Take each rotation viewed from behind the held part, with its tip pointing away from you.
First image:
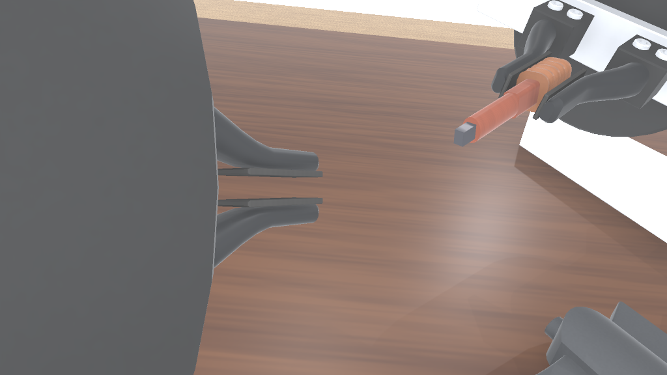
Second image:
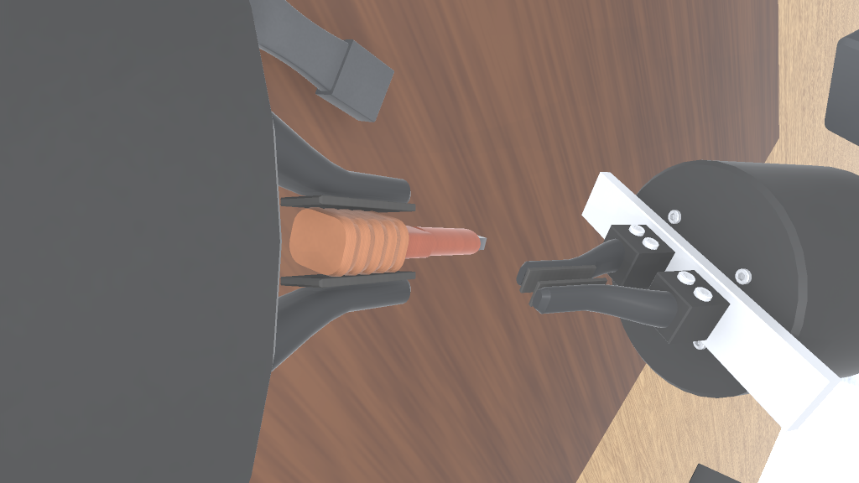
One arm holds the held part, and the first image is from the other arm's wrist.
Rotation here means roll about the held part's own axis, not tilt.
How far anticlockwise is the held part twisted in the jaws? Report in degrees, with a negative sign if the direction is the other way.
-15.6

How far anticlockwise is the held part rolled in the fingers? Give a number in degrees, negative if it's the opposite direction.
-15.6
